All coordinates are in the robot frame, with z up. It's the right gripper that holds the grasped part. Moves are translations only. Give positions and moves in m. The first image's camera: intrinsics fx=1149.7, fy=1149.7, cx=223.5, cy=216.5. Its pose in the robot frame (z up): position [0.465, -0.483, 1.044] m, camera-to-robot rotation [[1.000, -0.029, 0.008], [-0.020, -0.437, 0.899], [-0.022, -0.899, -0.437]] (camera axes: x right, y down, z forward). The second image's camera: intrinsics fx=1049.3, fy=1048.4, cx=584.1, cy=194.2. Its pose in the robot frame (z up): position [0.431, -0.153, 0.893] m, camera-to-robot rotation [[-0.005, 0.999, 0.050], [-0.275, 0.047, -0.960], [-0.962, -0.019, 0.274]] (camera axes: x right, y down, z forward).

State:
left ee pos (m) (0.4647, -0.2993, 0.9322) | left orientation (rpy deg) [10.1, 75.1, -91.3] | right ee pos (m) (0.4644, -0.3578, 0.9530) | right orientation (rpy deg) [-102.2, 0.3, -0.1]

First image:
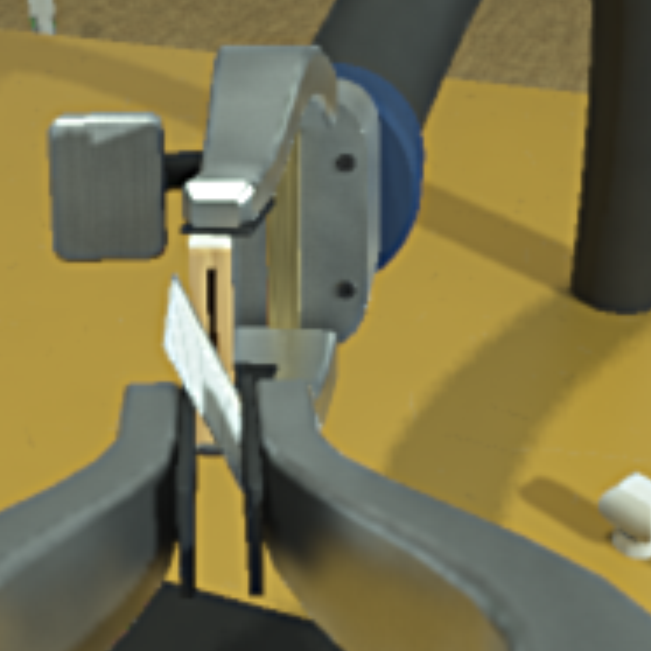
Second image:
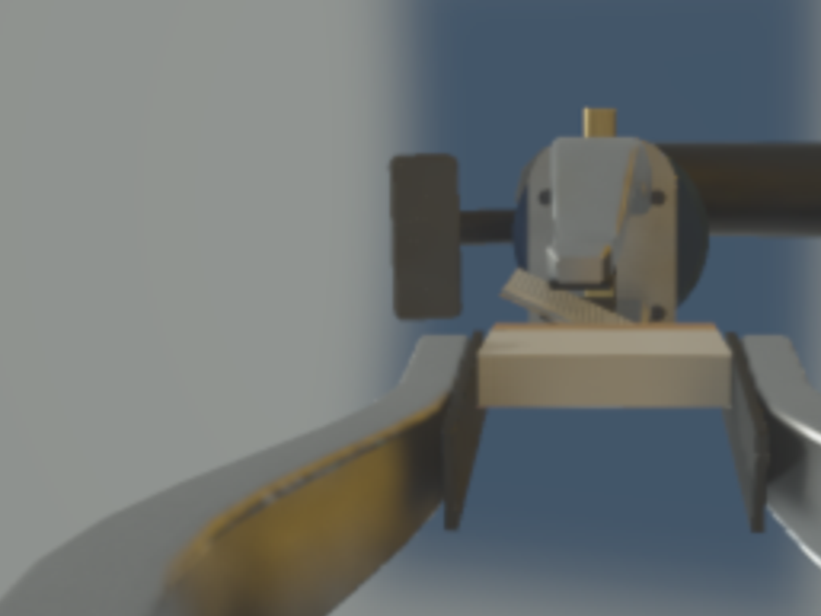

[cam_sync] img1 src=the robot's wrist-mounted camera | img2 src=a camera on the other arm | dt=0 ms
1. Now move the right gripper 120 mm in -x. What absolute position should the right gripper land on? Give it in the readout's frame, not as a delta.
(0.3444, -0.3578, 0.9530)

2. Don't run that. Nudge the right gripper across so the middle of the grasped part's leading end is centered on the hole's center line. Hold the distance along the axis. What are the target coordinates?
(0.4640, -0.3593, 0.9474)
